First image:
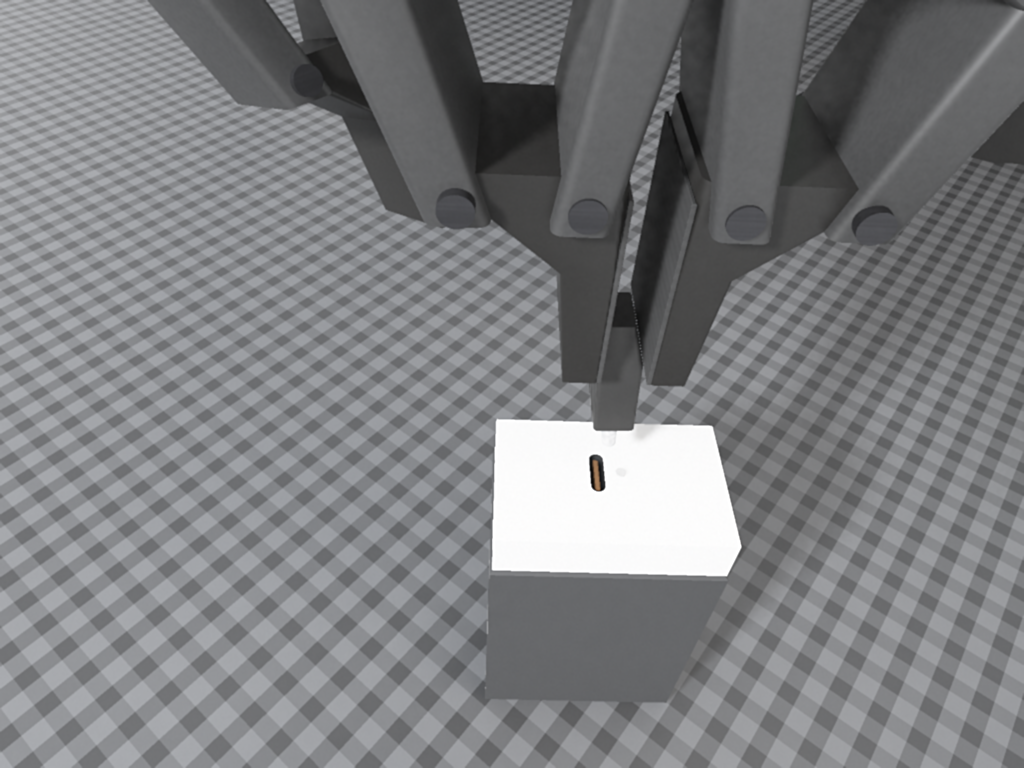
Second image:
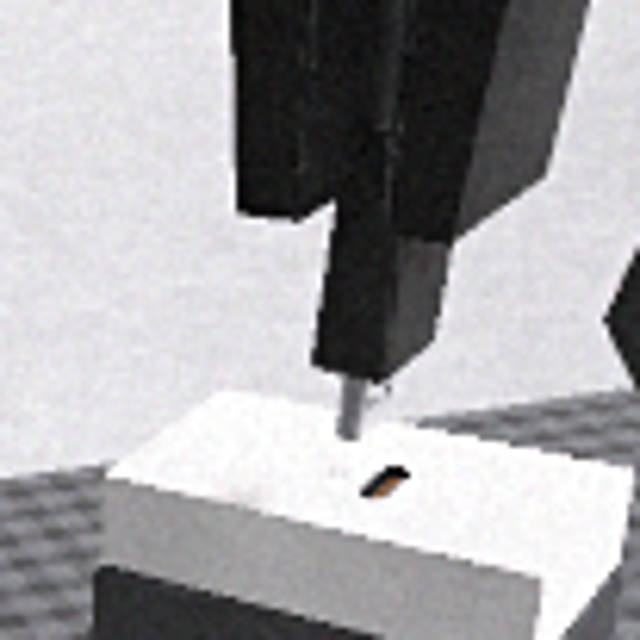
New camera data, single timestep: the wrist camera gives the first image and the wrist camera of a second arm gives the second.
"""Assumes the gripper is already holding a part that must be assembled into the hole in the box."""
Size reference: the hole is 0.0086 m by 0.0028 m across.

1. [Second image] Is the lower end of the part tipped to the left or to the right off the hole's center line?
Left
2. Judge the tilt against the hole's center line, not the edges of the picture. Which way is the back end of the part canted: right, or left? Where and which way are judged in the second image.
It's canted right.
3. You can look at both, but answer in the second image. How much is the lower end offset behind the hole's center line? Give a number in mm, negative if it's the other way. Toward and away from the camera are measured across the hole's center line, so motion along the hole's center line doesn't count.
-3.7
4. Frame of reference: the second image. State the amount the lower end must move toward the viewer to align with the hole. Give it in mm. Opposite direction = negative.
-3.7
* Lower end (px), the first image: (607, 429)
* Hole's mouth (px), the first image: (597, 472)
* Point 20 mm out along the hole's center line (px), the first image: (612, 397)
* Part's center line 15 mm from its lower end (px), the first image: (613, 370)
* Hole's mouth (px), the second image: (384, 482)
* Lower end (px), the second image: (360, 427)
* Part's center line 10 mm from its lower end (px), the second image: (378, 324)
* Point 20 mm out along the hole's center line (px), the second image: (406, 279)
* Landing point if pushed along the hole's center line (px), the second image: (353, 495)
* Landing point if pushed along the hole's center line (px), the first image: (602, 453)
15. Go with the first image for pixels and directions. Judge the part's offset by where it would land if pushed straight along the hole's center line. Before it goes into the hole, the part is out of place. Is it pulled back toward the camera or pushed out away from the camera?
Pushed out
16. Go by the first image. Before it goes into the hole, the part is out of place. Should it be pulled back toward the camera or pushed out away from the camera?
Pulled back
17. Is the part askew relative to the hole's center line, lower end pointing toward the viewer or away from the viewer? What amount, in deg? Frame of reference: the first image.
1.0° away
